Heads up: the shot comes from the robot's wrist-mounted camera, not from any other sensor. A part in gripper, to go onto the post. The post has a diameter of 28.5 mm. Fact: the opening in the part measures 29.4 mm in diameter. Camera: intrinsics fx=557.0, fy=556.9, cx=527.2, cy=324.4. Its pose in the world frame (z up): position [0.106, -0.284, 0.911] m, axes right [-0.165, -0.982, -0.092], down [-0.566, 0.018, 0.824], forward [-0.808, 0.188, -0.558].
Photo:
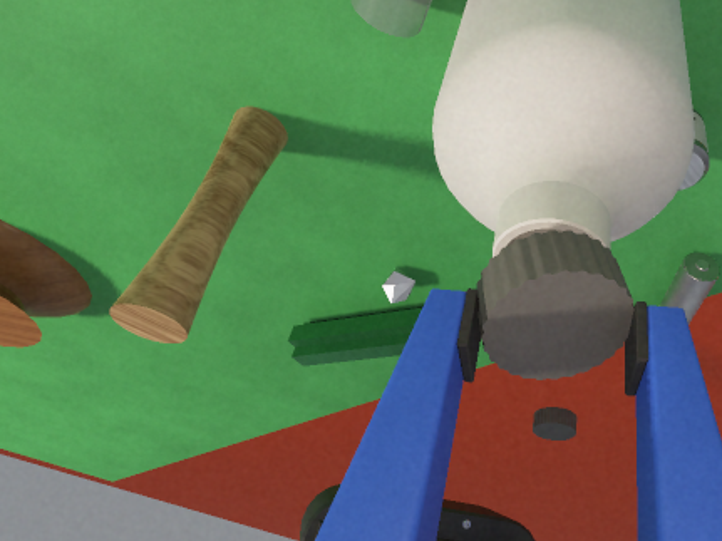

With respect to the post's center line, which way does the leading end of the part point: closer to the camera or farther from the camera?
Farther
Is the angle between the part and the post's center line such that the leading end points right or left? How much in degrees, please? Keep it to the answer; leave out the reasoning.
13.7 deg left
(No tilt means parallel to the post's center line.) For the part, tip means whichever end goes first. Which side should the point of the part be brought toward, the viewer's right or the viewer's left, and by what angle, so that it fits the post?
The viewer's right, 13.7°
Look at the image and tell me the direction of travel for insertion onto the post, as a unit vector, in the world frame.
[0.00, 0.00, -1.00]
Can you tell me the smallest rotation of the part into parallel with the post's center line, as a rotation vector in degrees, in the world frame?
[-15, -7, 0]
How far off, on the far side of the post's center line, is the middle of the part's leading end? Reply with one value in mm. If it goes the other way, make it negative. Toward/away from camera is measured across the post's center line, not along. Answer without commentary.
+0.4
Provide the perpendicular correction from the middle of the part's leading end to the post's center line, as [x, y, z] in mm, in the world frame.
[0.4, 0.0, 0.0]
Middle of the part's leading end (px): [548, 289]
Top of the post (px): [550, 263]
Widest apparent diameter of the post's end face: 114 px
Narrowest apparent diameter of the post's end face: 75 px
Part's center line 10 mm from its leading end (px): [556, 319]
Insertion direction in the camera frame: [0.09, -0.82, 0.56]
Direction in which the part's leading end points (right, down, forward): [-0.15, -0.71, 0.68]
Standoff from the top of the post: 7.7 mm
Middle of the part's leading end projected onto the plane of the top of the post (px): [550, 264]
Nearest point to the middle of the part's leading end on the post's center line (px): [548, 288]
